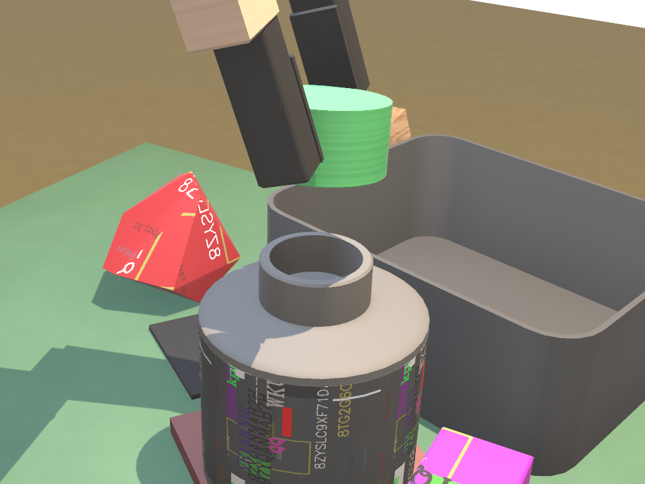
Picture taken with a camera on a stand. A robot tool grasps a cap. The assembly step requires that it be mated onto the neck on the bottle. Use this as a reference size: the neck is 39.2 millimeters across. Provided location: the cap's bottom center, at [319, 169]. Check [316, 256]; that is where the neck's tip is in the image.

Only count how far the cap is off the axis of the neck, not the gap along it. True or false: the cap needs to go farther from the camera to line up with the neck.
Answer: True
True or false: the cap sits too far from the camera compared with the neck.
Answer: False
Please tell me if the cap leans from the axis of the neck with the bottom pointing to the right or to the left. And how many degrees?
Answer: left, 1.4°
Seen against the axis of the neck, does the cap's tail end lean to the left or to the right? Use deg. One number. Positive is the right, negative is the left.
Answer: 1.4
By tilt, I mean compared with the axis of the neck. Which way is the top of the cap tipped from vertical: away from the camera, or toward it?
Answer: away
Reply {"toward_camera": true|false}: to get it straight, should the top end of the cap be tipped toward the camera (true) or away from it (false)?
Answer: {"toward_camera": true}
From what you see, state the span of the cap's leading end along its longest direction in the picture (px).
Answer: 133 px
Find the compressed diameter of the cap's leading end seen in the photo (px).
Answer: 34 px
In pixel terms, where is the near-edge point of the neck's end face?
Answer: [315, 284]
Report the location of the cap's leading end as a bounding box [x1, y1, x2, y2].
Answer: [252, 153, 385, 188]
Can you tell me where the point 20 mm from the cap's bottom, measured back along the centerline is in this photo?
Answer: [323, 108]
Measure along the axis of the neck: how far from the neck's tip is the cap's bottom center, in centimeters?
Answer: 3.3 cm
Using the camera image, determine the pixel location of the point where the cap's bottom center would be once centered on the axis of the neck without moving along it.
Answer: [319, 167]
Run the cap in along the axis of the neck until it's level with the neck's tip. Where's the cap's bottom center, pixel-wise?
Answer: [316, 258]
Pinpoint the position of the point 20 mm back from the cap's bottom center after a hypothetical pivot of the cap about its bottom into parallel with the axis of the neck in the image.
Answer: [321, 110]
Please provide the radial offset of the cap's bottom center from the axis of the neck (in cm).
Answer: 0.2 cm
